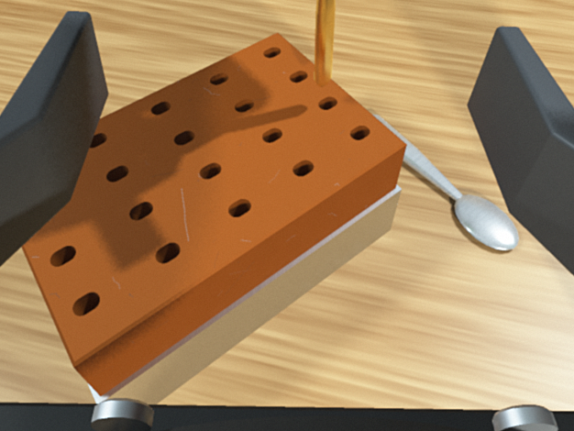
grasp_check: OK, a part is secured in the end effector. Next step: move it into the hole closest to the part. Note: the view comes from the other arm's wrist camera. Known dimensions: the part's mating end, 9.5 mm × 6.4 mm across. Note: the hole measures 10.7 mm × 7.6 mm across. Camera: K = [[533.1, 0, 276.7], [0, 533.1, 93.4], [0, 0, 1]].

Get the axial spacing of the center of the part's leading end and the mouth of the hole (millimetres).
15.4 mm

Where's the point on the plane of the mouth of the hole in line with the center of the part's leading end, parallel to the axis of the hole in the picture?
(321, 104)

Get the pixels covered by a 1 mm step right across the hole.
1.9

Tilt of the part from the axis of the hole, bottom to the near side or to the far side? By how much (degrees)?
near side, 1 degree

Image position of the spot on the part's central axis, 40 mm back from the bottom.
(325, 19)

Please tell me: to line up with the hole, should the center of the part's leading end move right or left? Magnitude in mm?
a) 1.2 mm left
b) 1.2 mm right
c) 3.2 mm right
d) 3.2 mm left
c

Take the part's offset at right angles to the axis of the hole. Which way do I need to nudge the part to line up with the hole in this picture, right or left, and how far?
Right, 3.2 mm

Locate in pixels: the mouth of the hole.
(327, 103)

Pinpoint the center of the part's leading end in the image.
(322, 83)

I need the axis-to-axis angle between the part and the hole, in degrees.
1 degree
